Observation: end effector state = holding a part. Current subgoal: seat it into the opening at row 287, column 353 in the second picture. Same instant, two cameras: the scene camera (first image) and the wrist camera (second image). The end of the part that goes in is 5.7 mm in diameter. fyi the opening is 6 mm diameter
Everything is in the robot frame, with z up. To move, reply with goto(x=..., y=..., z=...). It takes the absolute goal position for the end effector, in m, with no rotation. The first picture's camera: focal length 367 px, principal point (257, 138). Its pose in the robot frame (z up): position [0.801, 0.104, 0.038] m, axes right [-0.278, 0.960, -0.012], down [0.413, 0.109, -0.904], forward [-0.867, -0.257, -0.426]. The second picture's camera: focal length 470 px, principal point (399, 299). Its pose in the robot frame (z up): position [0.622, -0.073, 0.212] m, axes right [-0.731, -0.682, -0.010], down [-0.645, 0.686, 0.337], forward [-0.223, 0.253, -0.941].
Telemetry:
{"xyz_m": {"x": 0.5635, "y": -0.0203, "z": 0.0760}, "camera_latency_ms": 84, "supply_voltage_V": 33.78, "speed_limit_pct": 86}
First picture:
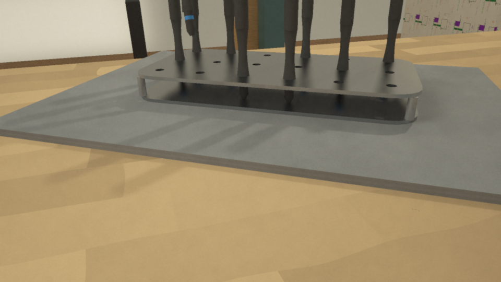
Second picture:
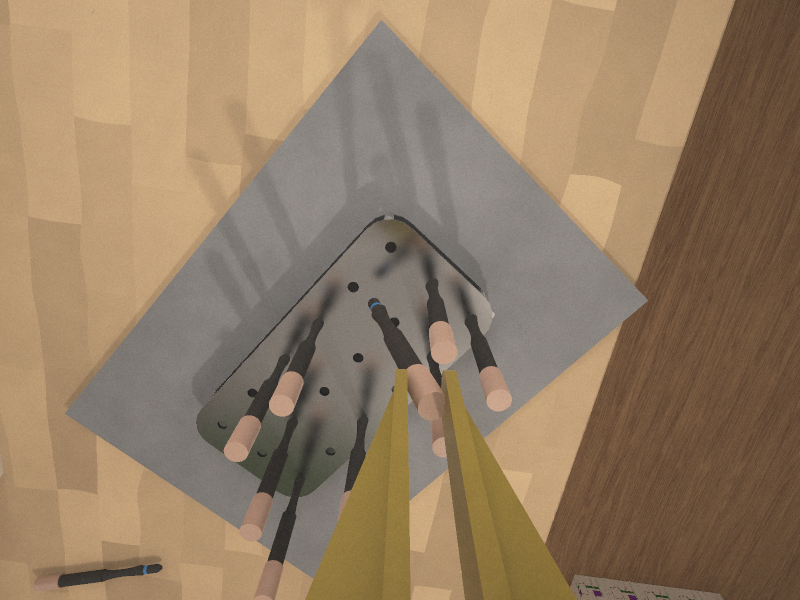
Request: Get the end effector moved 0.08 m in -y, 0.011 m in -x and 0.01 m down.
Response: goto(x=0.5525, y=-0.1003, z=0.0660)
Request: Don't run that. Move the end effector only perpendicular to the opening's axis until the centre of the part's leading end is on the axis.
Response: goto(x=0.5720, y=-0.0125, z=0.0760)
